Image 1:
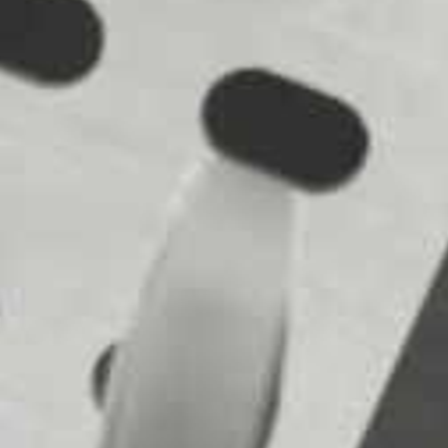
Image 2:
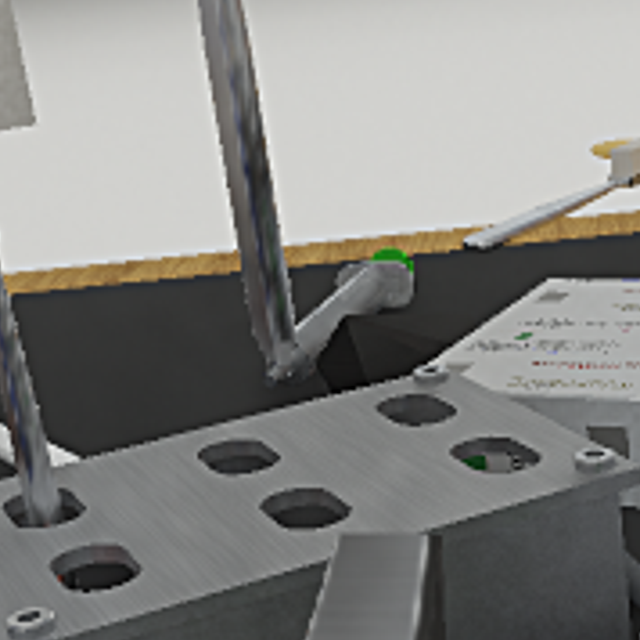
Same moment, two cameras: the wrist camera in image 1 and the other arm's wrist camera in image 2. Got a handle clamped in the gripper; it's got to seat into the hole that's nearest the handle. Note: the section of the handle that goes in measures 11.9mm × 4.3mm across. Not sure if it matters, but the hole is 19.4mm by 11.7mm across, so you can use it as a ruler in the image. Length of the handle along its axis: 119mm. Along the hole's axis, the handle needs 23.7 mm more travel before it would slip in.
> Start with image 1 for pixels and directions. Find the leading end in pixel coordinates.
[246, 181]
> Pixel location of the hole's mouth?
[284, 131]
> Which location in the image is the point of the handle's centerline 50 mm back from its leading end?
[190, 412]
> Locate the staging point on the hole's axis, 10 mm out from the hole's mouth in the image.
[279, 157]
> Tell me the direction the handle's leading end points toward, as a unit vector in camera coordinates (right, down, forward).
[0.00, -0.18, 0.98]
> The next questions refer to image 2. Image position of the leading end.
[278, 358]
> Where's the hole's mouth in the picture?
[305, 508]
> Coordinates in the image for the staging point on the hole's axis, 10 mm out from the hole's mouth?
[295, 448]
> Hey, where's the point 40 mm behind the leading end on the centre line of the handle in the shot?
[234, 92]
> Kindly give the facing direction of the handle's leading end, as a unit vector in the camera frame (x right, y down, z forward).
[0.10, 0.91, 0.40]
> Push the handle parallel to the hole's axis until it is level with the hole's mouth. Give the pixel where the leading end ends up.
[302, 501]
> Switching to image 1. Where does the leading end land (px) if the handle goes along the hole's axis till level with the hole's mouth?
[262, 116]
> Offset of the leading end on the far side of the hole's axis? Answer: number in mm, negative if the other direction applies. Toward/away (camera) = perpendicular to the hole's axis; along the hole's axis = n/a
-1.2
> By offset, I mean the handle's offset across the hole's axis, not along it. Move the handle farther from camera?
Yes
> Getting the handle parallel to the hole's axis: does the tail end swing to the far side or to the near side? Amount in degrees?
0 deg
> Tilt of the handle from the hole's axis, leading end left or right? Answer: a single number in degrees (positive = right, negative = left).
0
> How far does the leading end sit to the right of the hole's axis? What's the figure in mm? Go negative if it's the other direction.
-2.7
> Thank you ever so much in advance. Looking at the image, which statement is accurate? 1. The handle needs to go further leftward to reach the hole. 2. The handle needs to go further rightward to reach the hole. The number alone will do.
2
